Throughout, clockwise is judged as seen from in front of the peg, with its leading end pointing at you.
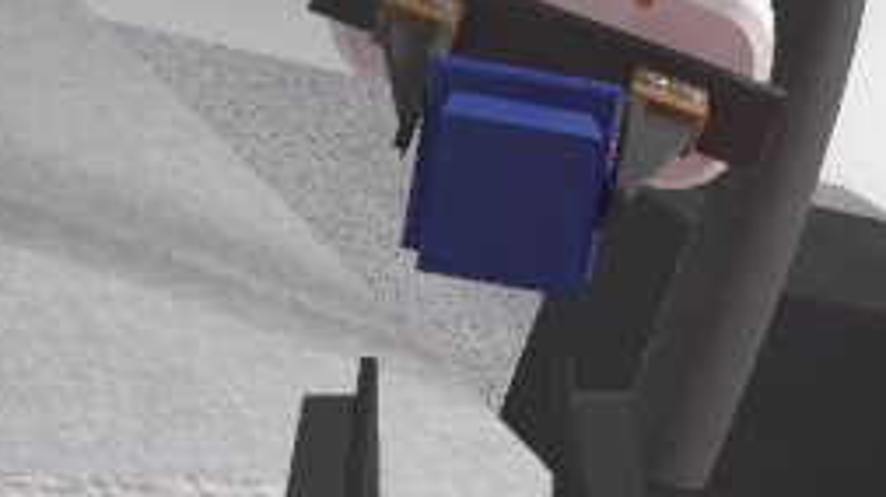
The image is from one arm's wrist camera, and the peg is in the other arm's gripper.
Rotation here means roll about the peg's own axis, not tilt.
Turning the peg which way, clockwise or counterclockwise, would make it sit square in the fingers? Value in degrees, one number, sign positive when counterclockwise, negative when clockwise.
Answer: -10.4
